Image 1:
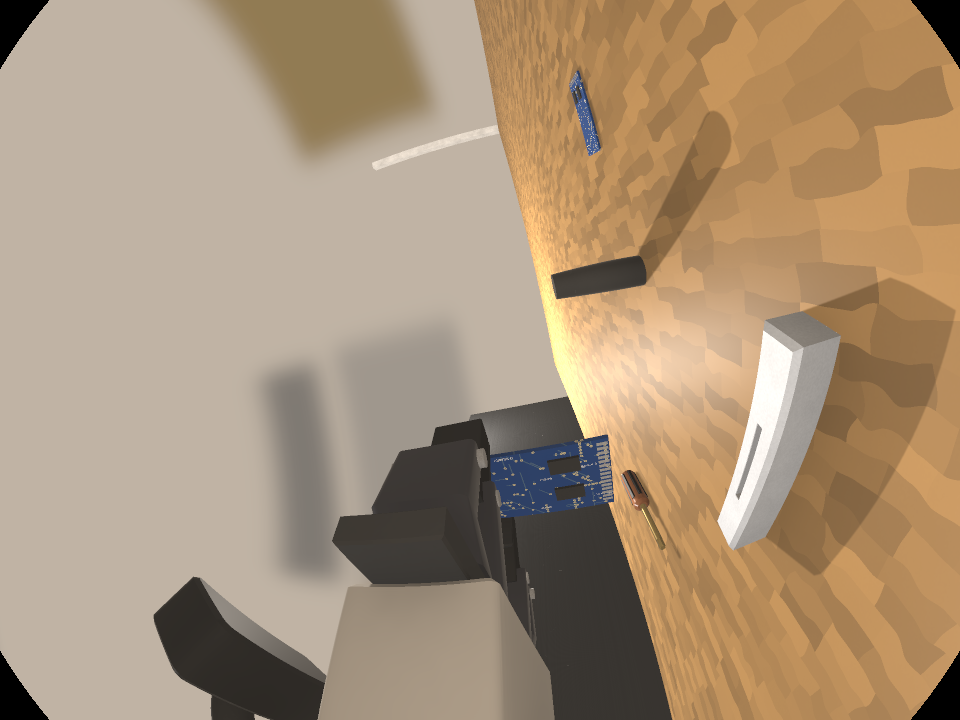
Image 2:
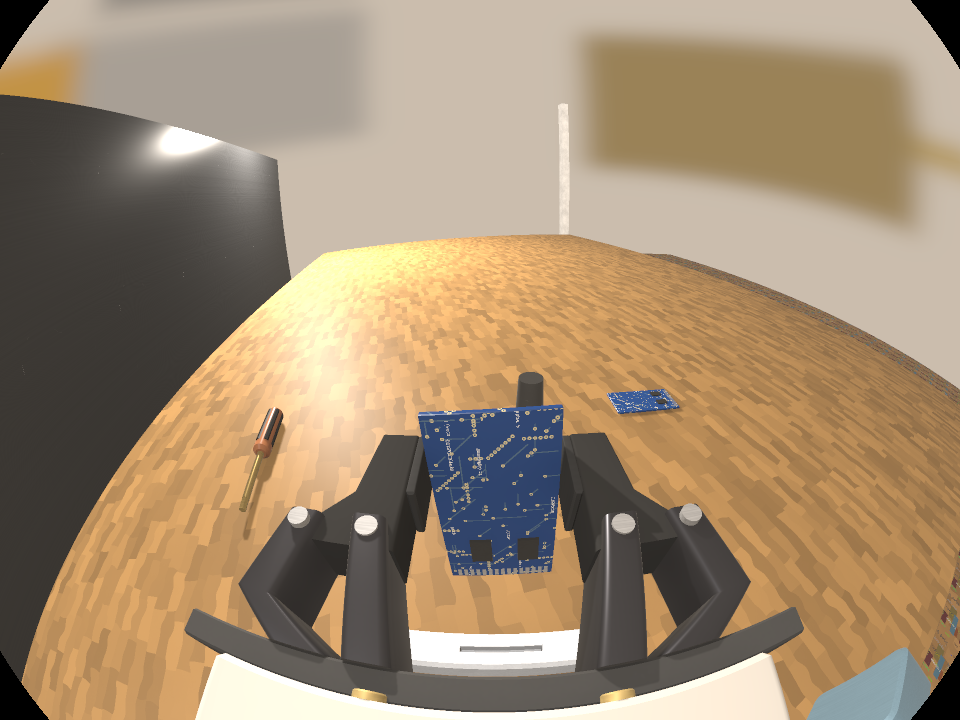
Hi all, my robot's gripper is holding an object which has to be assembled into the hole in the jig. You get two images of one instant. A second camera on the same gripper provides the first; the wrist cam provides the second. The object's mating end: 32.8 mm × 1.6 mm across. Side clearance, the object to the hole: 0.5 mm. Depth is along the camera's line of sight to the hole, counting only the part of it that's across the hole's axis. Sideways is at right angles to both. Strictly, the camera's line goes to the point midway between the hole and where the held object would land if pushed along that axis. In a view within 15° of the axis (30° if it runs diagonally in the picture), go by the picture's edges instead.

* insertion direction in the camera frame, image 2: [0.03, 0.90, 0.44]
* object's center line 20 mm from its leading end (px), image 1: [553, 481]
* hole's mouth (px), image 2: [501, 649]
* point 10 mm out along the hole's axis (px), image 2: [501, 643]
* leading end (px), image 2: [501, 573]
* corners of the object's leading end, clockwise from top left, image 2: [453, 571], [550, 568], [551, 571], [452, 575]
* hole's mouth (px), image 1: [748, 465]

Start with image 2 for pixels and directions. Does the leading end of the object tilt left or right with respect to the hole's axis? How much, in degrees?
3 degrees right
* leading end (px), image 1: [611, 471]
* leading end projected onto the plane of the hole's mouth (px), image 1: [728, 438]
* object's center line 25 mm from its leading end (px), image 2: [498, 527]
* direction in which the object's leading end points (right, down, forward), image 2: [0.08, 0.93, 0.37]
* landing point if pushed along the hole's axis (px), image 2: [500, 619]

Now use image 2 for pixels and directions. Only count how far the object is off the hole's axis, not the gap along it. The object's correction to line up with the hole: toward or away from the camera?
Toward

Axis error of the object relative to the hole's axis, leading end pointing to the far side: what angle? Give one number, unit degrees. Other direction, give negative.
-4

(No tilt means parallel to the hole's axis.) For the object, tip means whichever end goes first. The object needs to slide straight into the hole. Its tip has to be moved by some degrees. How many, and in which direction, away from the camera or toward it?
4 degrees, away from the camera.

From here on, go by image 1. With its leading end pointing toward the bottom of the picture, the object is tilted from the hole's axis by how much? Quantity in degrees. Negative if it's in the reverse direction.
+2

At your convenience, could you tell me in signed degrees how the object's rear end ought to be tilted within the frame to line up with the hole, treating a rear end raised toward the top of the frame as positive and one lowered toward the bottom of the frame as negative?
-2°

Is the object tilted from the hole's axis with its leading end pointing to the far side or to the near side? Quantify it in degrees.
5 degrees to the near side

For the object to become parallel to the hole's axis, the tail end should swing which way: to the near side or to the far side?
near side
